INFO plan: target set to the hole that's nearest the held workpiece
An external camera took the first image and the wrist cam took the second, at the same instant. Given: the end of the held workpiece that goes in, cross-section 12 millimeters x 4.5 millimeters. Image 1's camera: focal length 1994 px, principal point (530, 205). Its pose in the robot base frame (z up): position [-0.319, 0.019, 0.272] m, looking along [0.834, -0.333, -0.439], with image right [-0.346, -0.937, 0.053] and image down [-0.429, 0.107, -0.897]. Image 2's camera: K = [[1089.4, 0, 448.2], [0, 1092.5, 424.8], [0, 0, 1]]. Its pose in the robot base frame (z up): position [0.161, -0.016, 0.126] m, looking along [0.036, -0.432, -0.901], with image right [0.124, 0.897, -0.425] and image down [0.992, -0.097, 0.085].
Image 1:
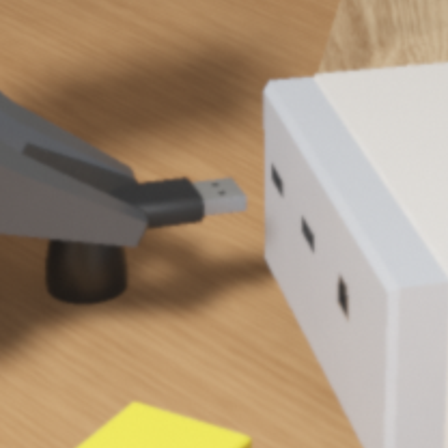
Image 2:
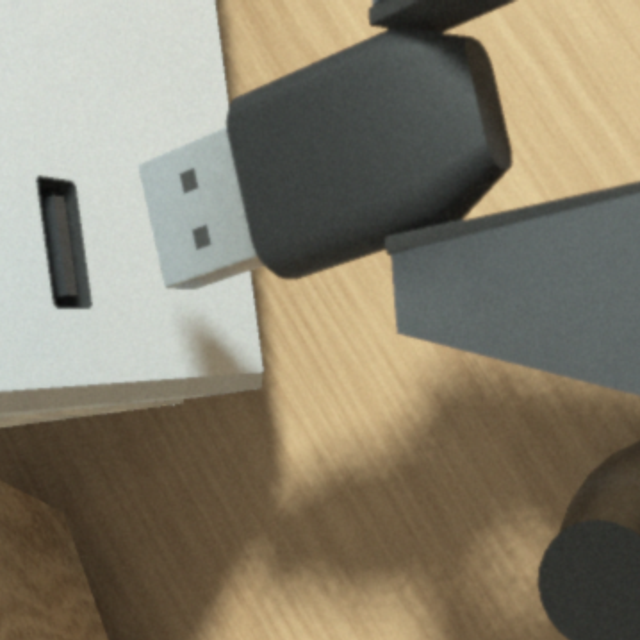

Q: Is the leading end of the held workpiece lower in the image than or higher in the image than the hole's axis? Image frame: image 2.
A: Lower
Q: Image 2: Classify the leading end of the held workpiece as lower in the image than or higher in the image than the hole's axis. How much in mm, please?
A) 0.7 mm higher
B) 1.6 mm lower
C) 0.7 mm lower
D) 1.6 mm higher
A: C
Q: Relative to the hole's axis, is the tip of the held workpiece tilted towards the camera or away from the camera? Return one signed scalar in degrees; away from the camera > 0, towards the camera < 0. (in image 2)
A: 1
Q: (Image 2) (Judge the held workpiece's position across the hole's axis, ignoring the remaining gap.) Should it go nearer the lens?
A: Yes
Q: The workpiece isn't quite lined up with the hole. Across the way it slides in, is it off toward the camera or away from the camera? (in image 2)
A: away
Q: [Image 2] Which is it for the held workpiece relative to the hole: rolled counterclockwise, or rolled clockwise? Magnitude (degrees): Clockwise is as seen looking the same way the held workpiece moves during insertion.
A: 0°
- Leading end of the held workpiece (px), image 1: (239, 193)
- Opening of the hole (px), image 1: (276, 179)
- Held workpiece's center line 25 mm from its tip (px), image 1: (145, 205)
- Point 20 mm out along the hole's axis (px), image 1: (201, 187)
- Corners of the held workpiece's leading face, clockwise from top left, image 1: (231, 176), (247, 195), (246, 211), (231, 192)
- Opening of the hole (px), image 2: (64, 243)
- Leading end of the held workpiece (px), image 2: (166, 228)
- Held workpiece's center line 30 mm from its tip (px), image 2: (434, 124)
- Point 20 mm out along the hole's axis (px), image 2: (231, 205)
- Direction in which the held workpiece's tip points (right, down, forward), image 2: [-0.86, 0.20, 0.47]
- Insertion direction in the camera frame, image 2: [-0.90, 0.10, 0.43]
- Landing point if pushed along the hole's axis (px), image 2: (87, 246)
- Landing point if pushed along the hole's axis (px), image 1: (276, 189)
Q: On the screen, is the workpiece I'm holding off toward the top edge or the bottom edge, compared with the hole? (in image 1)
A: bottom
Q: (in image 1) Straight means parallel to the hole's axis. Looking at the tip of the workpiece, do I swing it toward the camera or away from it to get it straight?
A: Toward
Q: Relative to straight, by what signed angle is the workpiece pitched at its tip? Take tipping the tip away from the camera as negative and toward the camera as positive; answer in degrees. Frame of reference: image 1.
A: -7°
